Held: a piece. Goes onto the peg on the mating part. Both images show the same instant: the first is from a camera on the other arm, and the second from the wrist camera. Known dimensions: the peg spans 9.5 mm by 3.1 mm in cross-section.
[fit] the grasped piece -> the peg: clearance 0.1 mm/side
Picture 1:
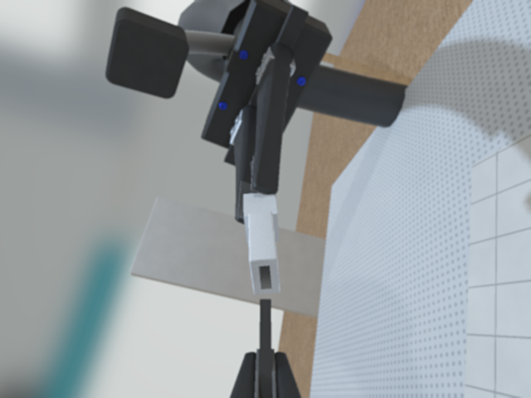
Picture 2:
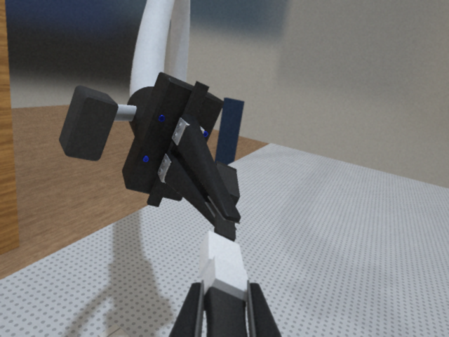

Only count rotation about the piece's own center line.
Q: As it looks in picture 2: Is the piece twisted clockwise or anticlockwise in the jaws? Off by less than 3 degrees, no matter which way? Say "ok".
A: clockwise
